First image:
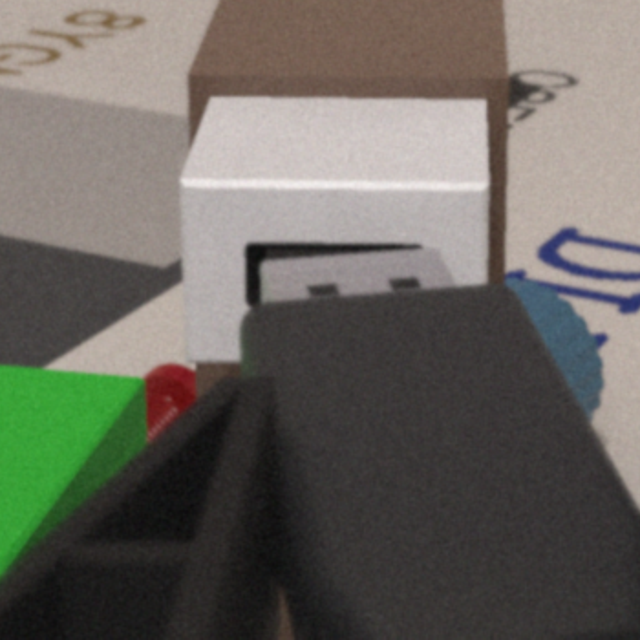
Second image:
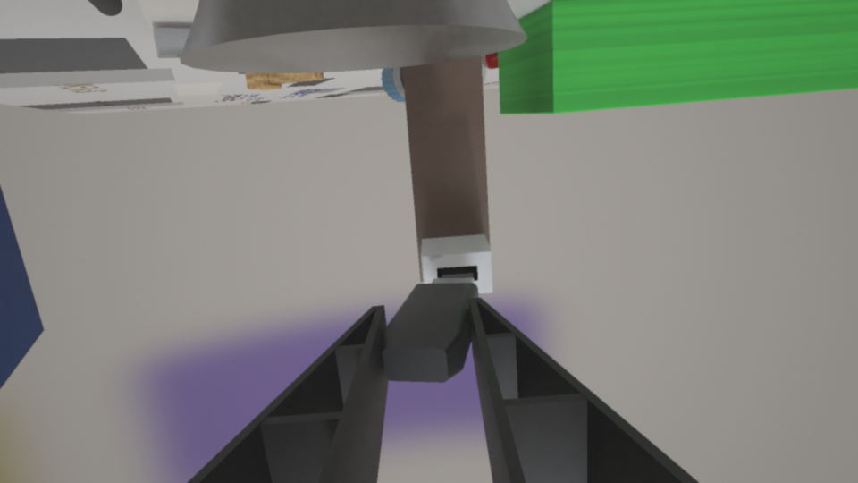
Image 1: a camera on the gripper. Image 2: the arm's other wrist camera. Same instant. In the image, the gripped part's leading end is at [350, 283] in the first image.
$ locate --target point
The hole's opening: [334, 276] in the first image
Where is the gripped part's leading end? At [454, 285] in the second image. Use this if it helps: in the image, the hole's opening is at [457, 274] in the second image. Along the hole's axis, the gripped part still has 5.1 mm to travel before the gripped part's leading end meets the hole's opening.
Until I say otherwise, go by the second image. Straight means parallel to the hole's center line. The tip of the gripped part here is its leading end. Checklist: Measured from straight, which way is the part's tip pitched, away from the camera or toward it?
The tip is pitched 3° away from the camera.

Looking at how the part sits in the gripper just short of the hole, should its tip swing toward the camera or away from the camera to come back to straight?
Its tip should swing 3° toward the camera.

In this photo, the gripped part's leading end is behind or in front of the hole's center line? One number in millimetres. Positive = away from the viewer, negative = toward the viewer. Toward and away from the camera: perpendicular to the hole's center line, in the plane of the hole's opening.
1.4

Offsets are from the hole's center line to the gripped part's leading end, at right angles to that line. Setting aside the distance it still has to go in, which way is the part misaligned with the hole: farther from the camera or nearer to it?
Farther
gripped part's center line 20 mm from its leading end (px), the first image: [404, 420]
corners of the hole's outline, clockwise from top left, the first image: [244, 241], [424, 243], [424, 310], [245, 308]
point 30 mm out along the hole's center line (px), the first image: [304, 477]
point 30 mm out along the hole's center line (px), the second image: [464, 313]
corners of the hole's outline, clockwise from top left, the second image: [436, 268], [477, 265], [478, 280], [437, 283]
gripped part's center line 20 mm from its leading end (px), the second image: [441, 310]
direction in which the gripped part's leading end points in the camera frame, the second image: [0.21, -0.24, 0.95]
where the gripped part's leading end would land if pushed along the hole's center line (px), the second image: [453, 279]
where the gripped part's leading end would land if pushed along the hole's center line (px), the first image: [354, 255]
